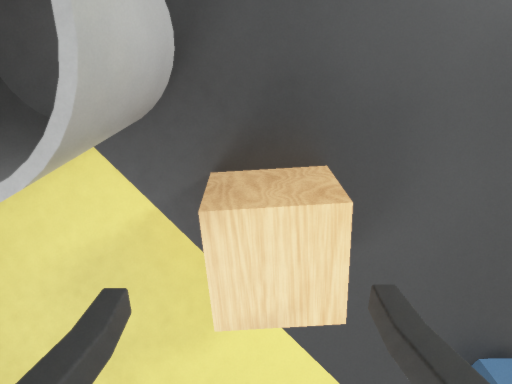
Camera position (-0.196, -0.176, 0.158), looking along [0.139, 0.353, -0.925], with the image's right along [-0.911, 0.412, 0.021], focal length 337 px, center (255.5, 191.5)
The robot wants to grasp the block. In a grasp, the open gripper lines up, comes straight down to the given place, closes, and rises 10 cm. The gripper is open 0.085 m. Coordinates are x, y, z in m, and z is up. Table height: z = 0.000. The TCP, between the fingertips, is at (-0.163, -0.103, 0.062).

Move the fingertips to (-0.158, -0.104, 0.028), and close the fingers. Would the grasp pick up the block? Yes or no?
No

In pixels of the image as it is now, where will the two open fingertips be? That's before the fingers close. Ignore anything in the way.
(143, 252) and (332, 250)

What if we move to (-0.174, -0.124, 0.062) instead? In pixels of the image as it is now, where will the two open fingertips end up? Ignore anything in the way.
(125, 243) and (384, 240)

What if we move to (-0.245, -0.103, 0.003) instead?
(317, 159) and (492, 157)

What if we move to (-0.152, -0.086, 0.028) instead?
(152, 285) and (333, 283)

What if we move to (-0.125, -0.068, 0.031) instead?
(122, 337) and (295, 334)
